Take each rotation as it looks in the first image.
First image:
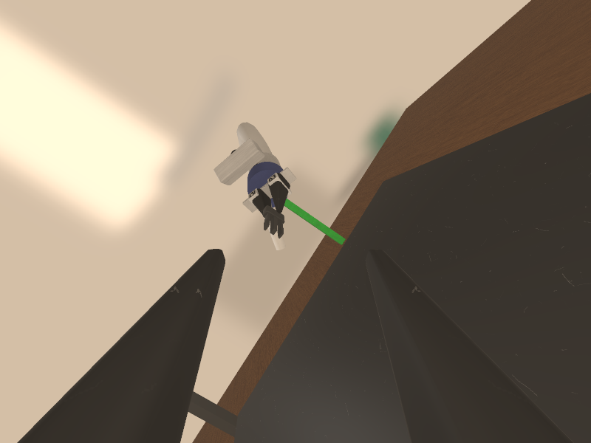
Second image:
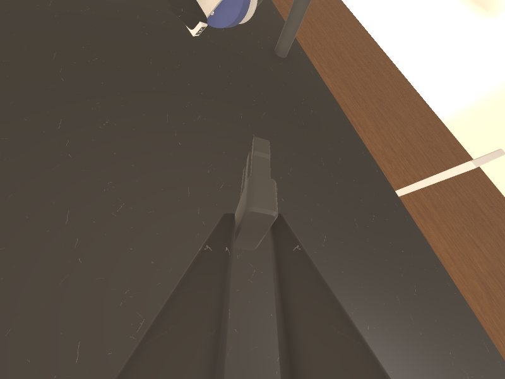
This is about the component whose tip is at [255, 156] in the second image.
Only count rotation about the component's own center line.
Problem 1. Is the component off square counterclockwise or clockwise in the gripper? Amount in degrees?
Counterclockwise, 15°

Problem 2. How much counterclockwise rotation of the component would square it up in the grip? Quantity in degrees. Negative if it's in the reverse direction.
-15

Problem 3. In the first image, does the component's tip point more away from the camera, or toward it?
Toward
